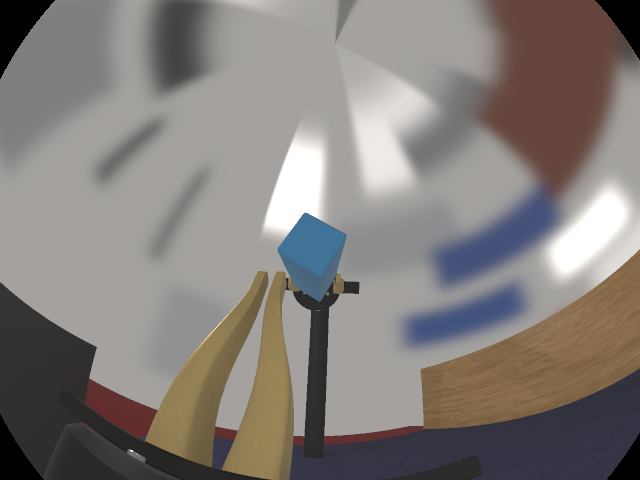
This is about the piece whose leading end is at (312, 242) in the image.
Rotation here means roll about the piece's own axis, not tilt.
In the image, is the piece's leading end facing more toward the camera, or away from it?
Toward

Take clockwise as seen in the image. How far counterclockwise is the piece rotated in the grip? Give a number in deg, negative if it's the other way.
-28

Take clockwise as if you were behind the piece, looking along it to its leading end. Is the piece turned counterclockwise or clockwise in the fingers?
Counterclockwise

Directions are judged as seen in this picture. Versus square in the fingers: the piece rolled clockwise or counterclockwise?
Clockwise

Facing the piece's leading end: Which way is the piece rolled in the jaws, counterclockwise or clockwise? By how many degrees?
Clockwise, 28 deg
